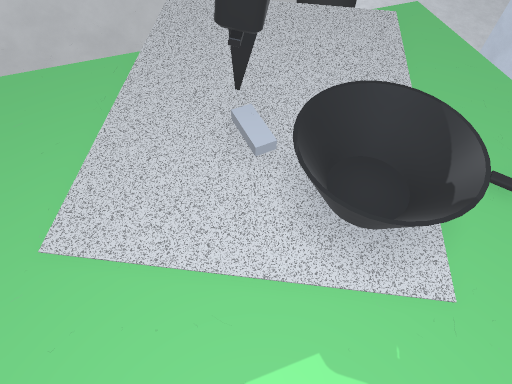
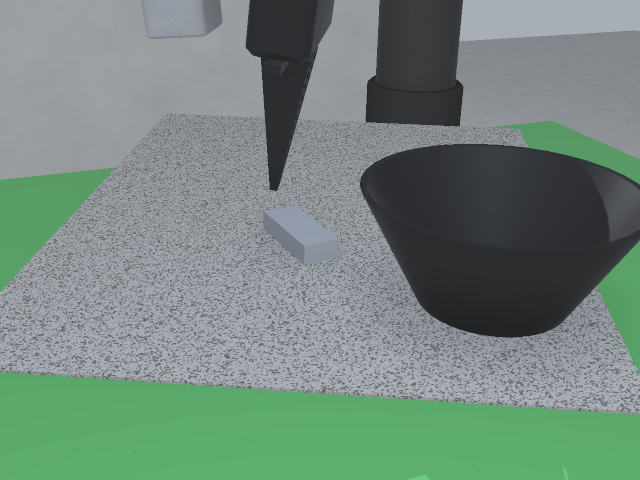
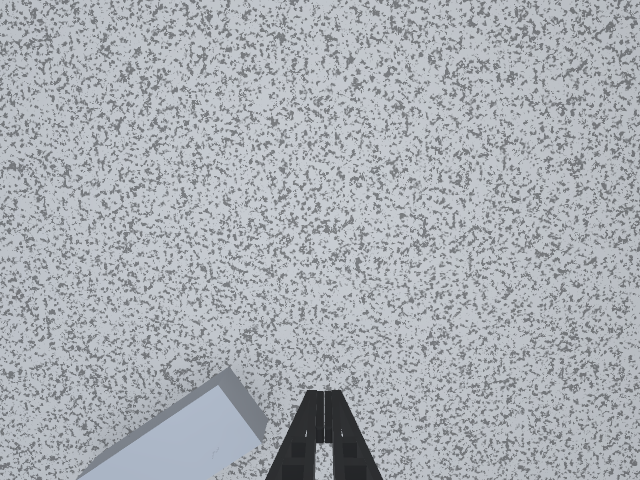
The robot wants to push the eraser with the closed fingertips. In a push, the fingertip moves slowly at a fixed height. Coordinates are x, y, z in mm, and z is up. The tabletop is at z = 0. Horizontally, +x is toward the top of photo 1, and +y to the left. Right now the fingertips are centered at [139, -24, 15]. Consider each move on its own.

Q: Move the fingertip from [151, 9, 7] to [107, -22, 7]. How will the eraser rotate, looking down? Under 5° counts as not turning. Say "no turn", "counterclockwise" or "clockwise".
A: no turn

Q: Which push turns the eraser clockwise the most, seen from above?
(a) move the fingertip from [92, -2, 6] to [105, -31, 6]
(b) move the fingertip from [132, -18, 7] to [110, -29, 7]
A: (a)

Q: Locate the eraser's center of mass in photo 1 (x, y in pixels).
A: [253, 129]

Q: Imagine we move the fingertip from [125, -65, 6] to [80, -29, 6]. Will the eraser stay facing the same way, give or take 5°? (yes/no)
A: no

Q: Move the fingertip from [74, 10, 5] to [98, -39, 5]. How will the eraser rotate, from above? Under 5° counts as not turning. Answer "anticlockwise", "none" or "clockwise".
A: clockwise

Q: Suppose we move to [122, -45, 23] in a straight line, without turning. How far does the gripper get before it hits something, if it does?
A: All the way

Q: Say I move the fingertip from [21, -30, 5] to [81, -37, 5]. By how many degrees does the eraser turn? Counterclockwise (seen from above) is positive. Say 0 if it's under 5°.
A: 21

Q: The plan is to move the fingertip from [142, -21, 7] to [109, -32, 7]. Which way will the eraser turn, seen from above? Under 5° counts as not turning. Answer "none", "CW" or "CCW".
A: none

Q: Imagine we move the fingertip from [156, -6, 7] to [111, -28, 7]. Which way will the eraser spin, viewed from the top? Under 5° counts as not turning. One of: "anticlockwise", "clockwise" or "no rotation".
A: no rotation

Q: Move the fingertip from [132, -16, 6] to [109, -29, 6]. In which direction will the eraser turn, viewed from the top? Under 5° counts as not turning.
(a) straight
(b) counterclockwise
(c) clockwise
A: a

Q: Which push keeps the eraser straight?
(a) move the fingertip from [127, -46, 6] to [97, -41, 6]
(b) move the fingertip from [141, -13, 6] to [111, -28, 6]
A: (b)

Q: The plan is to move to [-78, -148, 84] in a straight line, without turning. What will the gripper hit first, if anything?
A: The bowl

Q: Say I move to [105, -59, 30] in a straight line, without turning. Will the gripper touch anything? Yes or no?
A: No
